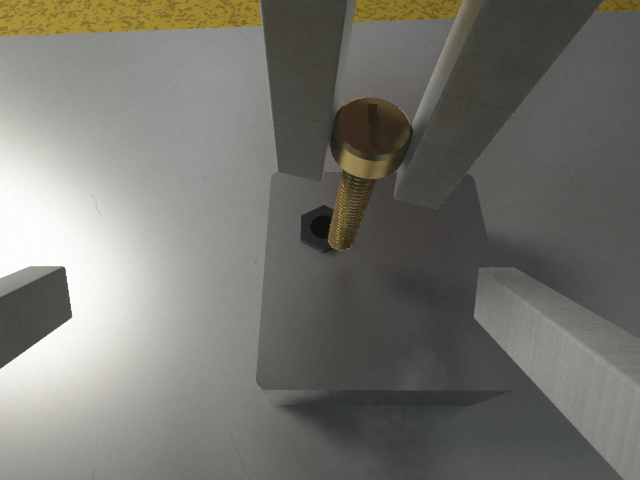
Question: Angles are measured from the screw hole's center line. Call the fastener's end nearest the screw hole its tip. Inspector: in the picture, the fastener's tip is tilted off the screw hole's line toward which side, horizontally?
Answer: Left

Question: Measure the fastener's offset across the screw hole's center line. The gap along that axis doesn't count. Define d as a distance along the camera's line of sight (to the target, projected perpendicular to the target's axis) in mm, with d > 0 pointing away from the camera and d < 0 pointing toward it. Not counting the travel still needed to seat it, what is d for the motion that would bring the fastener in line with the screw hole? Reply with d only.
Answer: 11.1

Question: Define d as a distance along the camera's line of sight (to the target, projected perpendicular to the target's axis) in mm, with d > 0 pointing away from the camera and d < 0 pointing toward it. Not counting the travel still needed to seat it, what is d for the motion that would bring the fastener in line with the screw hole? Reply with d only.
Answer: 11.1

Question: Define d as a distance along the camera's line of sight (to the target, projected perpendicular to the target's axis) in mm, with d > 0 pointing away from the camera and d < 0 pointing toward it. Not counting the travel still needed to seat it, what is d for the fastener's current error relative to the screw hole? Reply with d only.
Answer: -11.1

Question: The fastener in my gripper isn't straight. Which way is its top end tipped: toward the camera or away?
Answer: Toward the camera.

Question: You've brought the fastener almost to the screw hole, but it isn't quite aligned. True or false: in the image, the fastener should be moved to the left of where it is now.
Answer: True
